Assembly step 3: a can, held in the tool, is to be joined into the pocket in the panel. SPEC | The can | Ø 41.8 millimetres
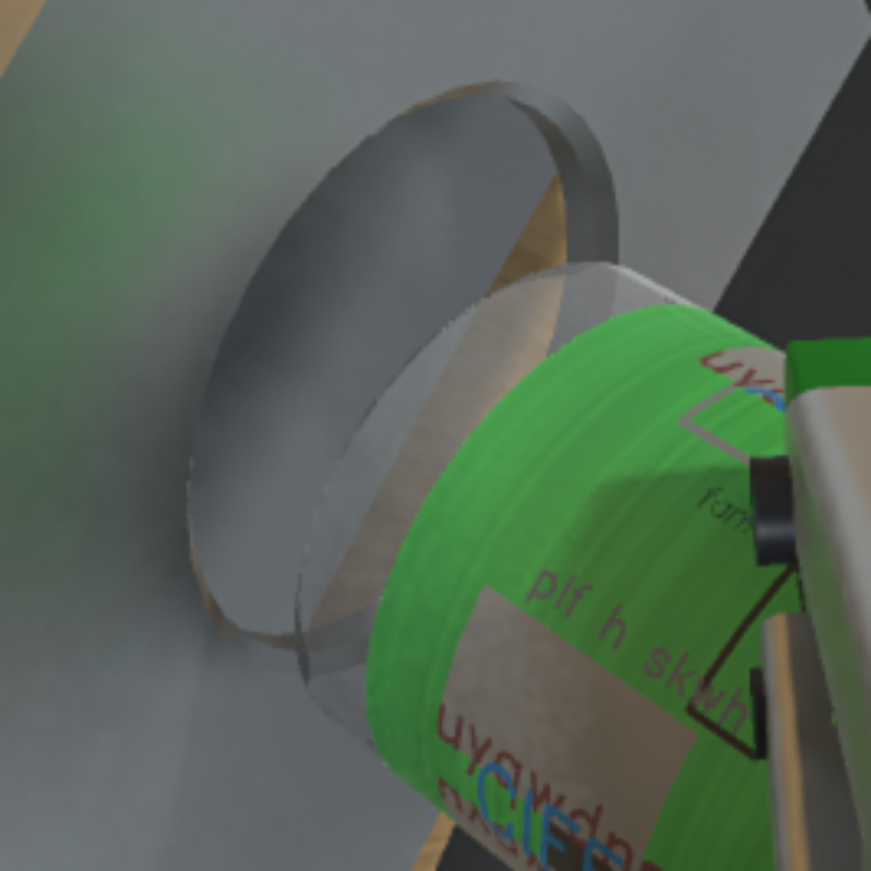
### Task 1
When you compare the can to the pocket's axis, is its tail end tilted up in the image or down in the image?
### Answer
down
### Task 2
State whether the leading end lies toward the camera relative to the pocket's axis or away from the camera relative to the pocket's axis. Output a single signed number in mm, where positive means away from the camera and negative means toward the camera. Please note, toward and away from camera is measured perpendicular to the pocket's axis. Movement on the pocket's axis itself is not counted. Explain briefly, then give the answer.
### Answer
Leading end at (487, 499), pocket at (427, 389)
Gap along the axis ≈ 7.8 mm
Pushed straight in, it lands at (412, 460)
Its miss has a component of 19.4 px away from the camera
Scale that way ≈ 6.82 px/mm
Offset = 19.4 / 6.82 = 2.8 mm
Answer: 2.8
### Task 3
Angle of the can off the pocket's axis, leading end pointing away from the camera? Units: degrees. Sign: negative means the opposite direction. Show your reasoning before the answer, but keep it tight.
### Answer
Leading end at (487, 499)
20 mm back along its center line: (681, 630)
If it were straight, that would be at (699, 612)
The difference has a component of 6.5 px toward the camera
At about 5.01 px/mm, that's 6.5 / 5.01 = 1.3 mm
Its tail end leans asin(1.3 / 20) = 4° that way, so its leading end points away from the camera
Answer: 4
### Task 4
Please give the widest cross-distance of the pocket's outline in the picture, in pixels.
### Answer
602 px
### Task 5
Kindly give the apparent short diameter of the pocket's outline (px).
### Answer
332 px
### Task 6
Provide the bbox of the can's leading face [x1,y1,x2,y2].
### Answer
[299, 276, 650, 706]
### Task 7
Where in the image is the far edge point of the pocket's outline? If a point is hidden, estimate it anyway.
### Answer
(551, 458)
